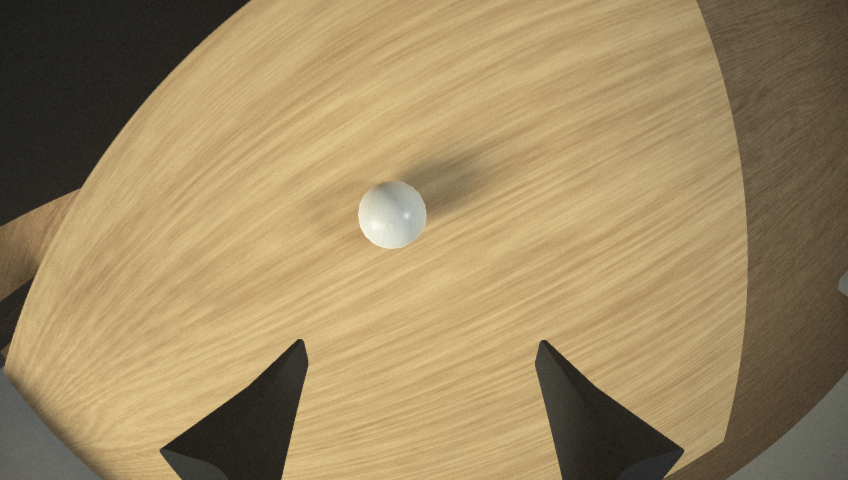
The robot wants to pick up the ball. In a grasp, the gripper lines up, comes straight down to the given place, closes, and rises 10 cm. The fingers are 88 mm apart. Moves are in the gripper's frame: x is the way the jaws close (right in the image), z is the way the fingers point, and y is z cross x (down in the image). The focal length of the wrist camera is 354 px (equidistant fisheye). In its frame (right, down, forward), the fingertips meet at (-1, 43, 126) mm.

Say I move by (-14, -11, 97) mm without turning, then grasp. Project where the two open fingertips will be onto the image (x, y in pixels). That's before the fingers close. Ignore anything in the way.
(327, 230) and (472, 231)

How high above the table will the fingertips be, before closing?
21 mm

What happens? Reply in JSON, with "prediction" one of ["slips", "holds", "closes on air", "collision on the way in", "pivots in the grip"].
{"prediction": "holds"}
